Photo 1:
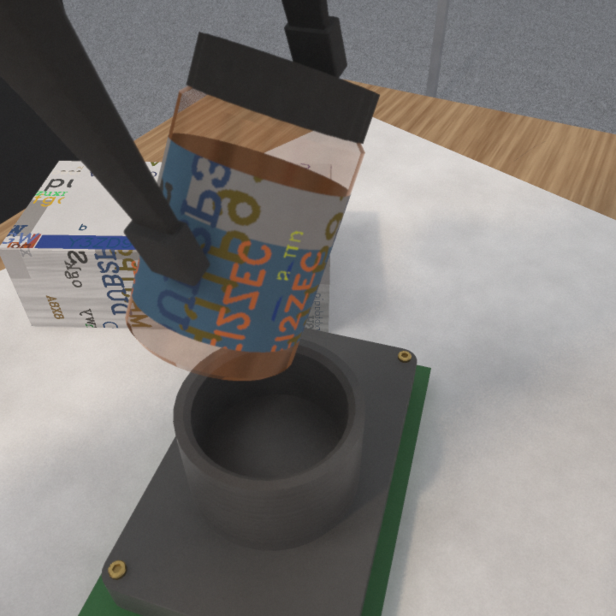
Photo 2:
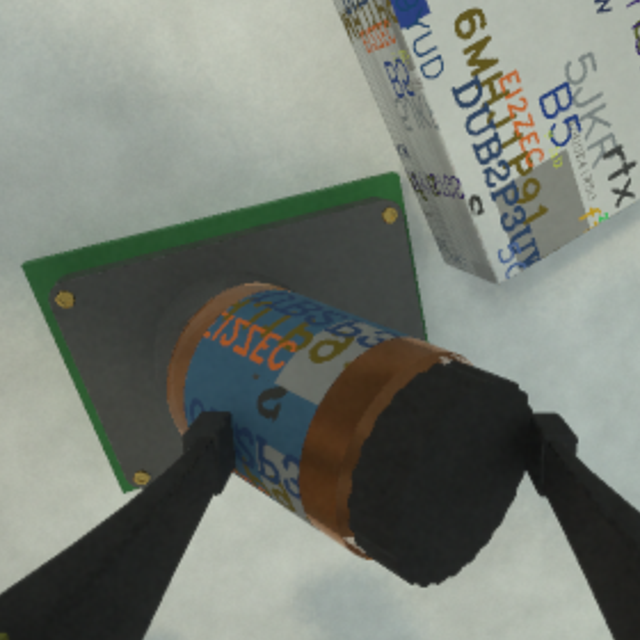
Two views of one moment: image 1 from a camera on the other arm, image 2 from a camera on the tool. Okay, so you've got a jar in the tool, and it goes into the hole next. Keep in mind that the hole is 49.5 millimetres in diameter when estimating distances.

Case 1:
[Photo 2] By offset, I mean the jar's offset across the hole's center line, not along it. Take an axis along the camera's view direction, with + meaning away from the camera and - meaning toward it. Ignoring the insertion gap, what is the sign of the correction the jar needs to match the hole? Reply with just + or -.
+
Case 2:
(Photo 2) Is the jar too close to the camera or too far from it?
Too close
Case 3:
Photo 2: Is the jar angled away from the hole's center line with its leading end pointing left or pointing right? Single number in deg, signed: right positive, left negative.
-25
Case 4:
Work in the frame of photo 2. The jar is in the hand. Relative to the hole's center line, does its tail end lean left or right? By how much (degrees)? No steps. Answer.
right, 25°
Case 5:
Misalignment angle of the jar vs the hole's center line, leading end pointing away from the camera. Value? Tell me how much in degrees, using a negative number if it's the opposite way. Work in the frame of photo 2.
-15
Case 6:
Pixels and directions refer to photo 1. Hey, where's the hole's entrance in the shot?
(269, 403)
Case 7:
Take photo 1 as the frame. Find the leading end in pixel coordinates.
(210, 339)
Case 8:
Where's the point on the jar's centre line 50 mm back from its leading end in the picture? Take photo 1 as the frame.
(260, 168)
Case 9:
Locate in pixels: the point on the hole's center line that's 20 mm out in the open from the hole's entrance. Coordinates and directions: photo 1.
(266, 360)
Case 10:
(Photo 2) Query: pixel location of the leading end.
(243, 370)
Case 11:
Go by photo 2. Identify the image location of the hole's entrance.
(255, 386)
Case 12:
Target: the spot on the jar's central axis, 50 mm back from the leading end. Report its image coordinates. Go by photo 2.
(377, 439)
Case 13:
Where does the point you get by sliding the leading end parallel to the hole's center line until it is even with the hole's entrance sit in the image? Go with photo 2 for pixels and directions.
(232, 343)
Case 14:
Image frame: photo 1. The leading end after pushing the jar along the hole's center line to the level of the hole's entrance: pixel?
(220, 399)
